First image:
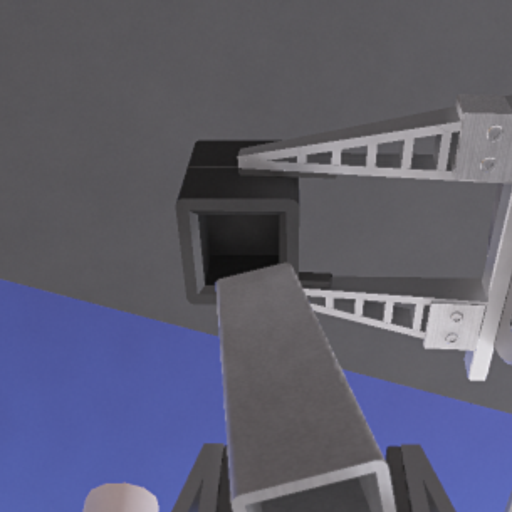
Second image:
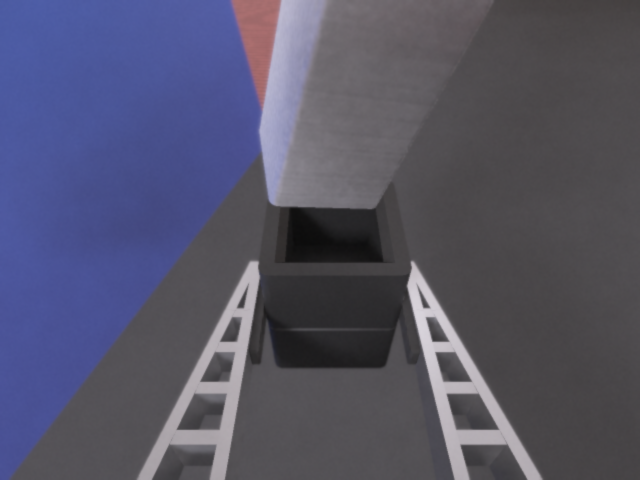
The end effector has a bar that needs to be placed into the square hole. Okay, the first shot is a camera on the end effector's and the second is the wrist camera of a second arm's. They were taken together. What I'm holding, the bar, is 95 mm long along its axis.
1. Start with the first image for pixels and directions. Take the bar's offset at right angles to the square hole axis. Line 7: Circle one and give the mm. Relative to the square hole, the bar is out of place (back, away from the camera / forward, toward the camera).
Back, away from the camera, 2.9 mm
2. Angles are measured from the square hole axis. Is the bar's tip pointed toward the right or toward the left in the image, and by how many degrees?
Toward the left, 5°
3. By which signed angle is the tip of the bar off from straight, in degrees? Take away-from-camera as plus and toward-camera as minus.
+16°
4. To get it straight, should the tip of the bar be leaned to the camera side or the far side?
Lean it 16° to the camera side.
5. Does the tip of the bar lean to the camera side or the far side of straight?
It leans to the far side, by 16°.
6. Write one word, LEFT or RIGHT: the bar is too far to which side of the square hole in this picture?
RIGHT
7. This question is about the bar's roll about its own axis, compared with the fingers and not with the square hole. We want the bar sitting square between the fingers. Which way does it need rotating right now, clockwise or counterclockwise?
It needs rotating clockwise, by 13°.
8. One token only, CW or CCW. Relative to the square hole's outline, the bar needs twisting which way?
CW
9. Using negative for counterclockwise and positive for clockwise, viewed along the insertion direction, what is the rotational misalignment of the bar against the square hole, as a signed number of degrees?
-12°
